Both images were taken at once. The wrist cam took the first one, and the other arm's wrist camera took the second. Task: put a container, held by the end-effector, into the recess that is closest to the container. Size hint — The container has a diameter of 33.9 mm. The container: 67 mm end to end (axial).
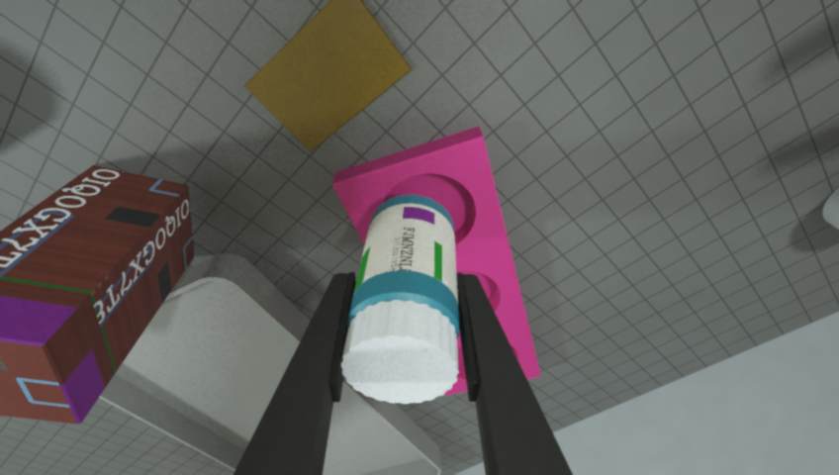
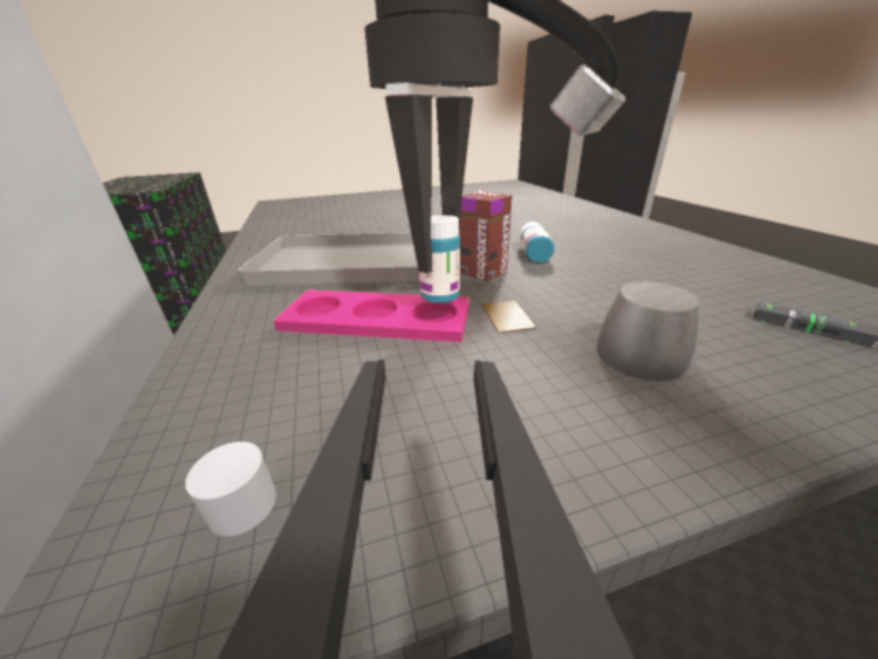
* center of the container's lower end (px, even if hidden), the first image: (412, 227)
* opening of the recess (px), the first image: (428, 216)
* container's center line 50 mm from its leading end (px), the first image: (403, 324)
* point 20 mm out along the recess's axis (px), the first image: (430, 244)
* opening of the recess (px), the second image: (434, 311)
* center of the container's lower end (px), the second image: (439, 296)
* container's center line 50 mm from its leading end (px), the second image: (438, 240)
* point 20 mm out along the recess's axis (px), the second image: (433, 290)
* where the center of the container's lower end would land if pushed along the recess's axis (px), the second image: (440, 308)
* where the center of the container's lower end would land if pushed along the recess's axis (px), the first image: (411, 212)
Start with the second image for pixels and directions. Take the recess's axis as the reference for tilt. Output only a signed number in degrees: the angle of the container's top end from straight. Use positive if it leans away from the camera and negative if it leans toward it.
4
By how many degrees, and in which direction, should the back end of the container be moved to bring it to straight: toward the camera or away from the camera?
4°, toward the camera
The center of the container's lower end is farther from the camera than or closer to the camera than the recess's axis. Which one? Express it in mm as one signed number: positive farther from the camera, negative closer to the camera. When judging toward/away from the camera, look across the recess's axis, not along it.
5.2
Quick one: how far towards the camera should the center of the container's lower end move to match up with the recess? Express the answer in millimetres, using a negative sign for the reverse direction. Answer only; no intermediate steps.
5.2
